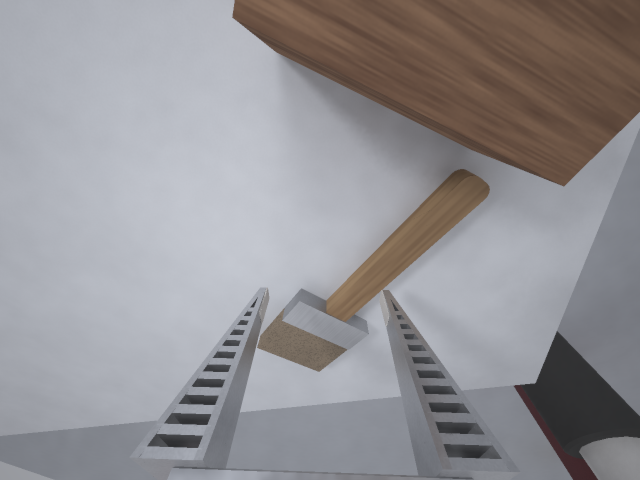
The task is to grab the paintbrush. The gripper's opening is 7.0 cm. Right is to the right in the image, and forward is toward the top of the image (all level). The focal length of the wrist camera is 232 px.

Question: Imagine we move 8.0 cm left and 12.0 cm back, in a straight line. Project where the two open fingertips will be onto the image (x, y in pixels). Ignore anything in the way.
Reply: (197, 385) and (273, 388)

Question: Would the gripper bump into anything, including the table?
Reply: No.

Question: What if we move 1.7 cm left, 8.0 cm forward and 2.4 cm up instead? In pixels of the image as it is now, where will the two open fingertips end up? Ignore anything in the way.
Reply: (181, 180) and (375, 182)

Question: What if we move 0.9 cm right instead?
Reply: (282, 293) and (394, 295)
